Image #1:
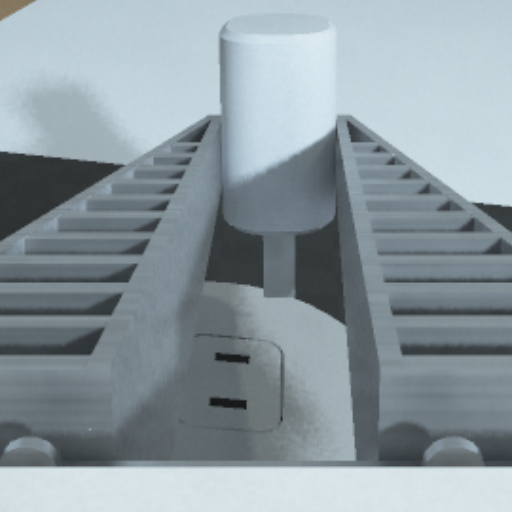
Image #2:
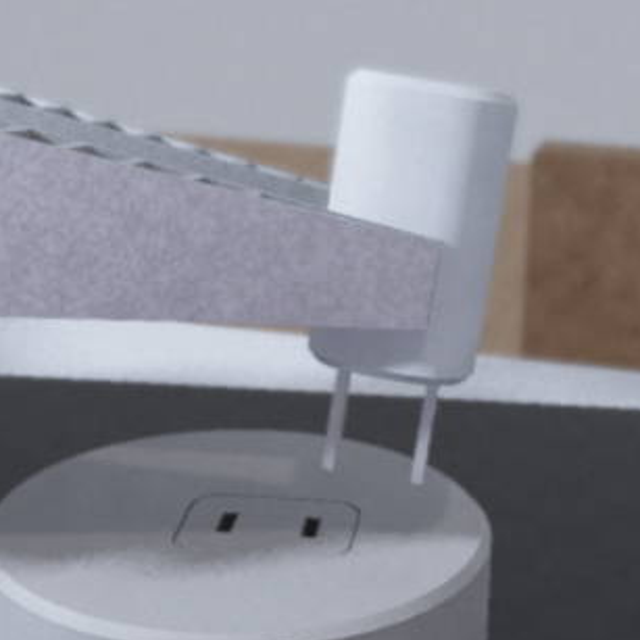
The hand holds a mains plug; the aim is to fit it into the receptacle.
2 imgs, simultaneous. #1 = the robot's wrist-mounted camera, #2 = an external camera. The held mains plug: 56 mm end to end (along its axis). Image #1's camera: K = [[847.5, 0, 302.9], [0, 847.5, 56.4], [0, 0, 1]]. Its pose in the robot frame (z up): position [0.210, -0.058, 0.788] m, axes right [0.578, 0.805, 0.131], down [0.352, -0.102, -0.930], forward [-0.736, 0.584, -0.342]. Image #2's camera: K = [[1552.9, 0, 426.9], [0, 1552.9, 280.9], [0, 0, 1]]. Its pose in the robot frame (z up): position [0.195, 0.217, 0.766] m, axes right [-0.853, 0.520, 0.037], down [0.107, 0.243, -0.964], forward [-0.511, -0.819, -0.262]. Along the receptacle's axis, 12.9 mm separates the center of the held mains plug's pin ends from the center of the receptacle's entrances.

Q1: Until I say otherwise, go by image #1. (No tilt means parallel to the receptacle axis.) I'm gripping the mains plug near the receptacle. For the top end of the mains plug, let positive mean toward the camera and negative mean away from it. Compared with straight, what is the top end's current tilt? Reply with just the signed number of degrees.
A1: -6.3
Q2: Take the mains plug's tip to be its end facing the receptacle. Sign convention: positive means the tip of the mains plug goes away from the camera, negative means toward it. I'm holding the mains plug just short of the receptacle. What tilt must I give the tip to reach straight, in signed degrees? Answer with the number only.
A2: 6.3
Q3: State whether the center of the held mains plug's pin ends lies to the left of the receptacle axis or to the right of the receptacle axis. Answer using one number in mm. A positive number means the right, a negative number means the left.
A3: 7.4
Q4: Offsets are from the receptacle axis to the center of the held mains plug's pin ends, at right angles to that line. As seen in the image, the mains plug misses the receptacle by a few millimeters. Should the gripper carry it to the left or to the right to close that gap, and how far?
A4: To the left, 7.4 mm
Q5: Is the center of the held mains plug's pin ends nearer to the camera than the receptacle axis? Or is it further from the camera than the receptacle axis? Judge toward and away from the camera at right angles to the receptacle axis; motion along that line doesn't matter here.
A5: further
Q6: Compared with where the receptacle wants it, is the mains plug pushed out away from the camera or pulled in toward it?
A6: Pushed out
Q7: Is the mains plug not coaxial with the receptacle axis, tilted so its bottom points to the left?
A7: no
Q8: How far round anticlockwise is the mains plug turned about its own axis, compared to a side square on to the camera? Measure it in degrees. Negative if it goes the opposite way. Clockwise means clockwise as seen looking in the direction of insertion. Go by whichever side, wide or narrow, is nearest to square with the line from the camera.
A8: -1.7
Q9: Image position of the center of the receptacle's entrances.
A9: [230, 379]
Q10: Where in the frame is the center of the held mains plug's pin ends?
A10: [280, 281]
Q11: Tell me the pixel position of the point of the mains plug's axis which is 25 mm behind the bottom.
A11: [279, 171]
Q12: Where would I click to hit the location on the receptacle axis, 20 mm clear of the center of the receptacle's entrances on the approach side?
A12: [240, 296]
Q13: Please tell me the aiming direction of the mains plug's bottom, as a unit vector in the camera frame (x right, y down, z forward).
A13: [0.00, 0.97, 0.24]
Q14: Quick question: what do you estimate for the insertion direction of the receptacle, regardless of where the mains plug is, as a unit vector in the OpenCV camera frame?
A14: [-0.13, 0.93, 0.34]
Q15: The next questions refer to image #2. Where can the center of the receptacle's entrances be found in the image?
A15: [268, 524]
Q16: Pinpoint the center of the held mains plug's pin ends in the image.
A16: [373, 472]
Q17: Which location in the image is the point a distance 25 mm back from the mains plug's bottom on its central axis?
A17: [400, 301]
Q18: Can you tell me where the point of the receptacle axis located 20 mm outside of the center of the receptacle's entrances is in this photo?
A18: [270, 399]
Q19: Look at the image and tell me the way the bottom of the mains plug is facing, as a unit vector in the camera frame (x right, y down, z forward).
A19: [-0.16, 0.98, 0.14]
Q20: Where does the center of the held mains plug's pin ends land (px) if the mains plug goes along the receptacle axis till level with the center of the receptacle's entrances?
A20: [371, 554]
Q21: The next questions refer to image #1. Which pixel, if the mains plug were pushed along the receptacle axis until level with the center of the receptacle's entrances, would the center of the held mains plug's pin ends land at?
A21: [272, 331]
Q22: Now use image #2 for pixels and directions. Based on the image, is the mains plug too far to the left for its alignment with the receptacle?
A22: No
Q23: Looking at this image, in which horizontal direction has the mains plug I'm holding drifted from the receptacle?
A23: To the right.
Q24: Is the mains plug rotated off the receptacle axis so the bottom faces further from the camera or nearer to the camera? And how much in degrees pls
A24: nearer, 6.6 degrees
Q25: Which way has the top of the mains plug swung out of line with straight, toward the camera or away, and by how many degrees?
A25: Away from the camera, 6.6°
